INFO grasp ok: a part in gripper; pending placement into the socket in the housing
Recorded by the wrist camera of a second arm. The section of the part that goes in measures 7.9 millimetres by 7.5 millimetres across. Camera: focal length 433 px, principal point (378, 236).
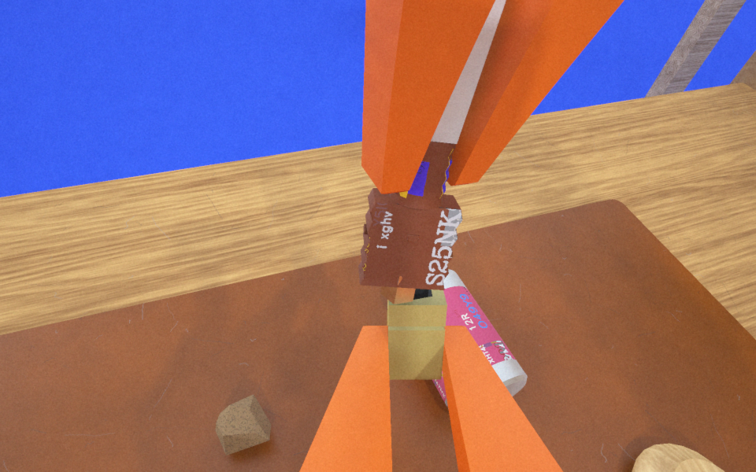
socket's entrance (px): (415, 290)
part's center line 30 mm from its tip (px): (420, 178)
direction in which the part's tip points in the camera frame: [-0.13, 0.87, 0.48]
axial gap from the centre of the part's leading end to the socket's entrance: 1 mm
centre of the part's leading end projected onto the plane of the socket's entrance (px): (397, 300)
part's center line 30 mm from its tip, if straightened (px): (400, 173)
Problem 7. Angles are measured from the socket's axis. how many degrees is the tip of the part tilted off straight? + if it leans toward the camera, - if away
-4°
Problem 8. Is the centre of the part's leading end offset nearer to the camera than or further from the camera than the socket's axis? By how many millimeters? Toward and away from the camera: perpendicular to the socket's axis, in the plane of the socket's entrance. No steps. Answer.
nearer, 5 mm
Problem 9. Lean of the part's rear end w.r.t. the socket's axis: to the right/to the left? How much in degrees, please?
right, 8 degrees
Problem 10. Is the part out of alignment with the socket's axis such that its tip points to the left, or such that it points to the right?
left
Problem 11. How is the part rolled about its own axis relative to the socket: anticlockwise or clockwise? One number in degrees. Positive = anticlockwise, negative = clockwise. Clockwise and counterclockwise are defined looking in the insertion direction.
5
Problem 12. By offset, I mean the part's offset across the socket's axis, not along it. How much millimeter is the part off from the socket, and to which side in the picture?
4 mm to the left
